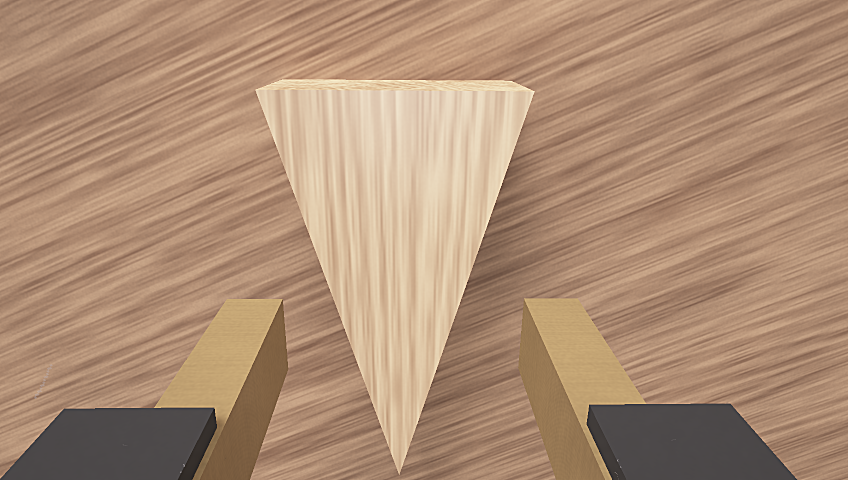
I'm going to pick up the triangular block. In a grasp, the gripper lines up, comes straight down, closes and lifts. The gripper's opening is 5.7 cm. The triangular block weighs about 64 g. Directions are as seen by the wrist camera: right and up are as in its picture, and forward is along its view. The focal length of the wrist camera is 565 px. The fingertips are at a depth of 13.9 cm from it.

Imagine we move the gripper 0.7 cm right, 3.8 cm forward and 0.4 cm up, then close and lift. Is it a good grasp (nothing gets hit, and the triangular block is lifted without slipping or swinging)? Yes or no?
Yes

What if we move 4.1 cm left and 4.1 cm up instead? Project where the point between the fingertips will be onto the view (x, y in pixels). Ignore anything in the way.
[236, 165]

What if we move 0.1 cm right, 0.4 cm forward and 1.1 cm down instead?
[407, 370]

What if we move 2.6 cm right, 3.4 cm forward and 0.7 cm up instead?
[493, 288]

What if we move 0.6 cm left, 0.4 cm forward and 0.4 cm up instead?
[380, 310]

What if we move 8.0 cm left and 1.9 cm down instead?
[77, 410]

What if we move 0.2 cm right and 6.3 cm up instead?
[412, 73]
